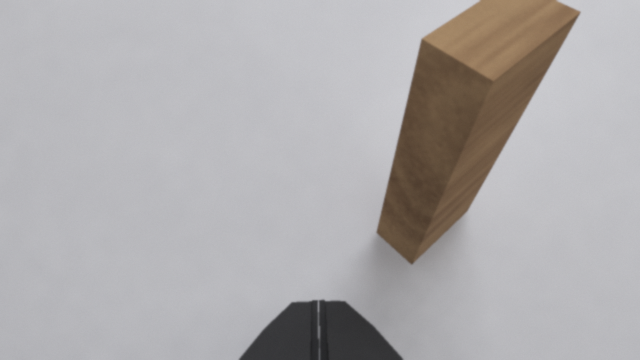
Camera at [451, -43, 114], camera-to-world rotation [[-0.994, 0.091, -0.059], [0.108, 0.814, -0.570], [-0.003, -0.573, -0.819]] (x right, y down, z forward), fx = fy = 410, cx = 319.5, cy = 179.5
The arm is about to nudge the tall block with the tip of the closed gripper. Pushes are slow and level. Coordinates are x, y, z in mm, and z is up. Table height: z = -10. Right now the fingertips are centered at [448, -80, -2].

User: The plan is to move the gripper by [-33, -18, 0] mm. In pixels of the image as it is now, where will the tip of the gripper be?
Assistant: [417, 238]

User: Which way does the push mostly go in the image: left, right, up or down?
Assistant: right

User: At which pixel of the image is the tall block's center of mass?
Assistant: [451, 151]

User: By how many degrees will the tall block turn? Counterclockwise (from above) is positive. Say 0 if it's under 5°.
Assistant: 21
